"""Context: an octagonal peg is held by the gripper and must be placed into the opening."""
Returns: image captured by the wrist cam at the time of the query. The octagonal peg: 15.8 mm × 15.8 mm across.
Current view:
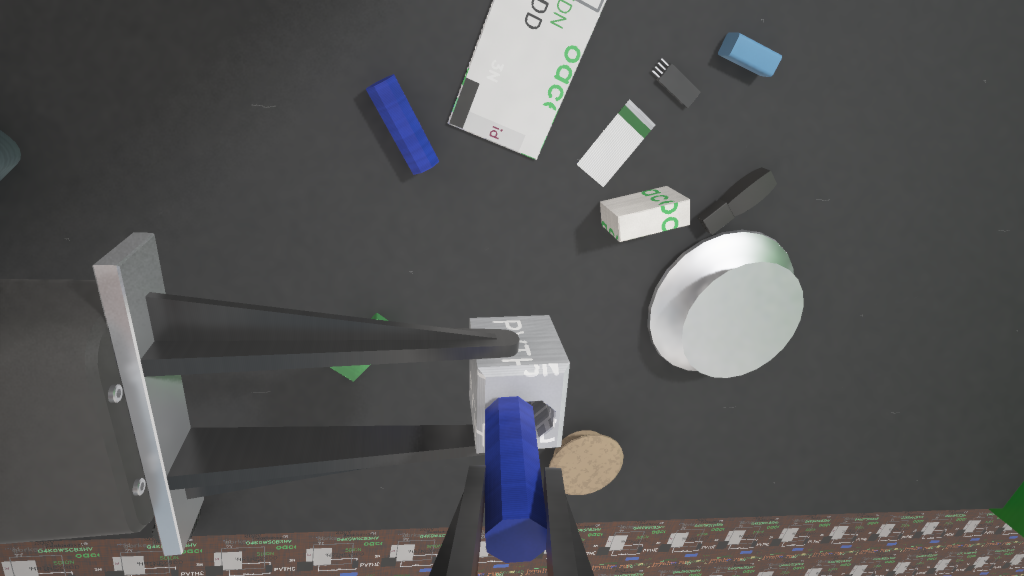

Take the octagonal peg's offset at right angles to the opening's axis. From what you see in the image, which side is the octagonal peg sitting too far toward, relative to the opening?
The left
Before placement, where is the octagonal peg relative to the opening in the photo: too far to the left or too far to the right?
It's too far to the left.
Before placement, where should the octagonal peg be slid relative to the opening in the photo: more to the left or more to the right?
It should be slid more to the right.
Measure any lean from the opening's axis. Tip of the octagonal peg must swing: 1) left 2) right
1
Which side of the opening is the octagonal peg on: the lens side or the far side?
the lens side
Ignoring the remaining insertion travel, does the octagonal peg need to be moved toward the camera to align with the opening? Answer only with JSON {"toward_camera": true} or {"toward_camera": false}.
{"toward_camera": false}
